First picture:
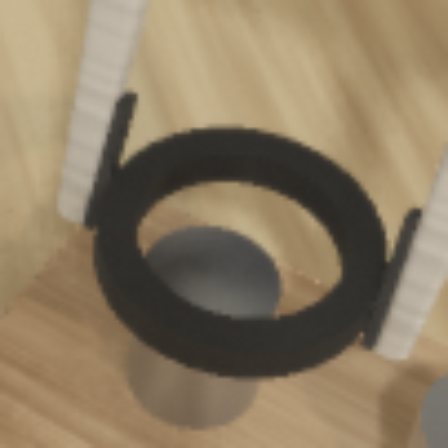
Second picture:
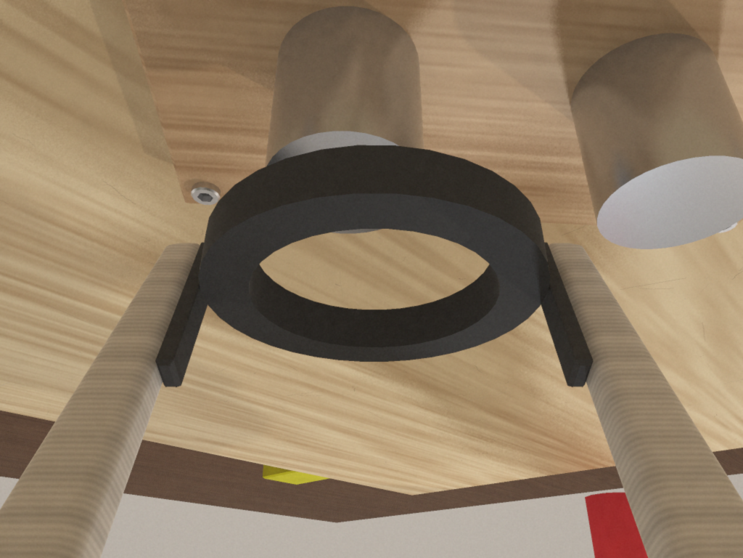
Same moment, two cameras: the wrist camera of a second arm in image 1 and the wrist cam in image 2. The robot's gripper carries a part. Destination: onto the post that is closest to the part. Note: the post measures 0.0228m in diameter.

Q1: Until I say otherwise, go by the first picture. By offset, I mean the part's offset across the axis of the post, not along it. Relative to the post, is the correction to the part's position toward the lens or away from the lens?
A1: Away from the lens
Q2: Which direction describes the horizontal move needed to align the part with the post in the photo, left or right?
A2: Left
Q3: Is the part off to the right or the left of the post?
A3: It's off to the right.
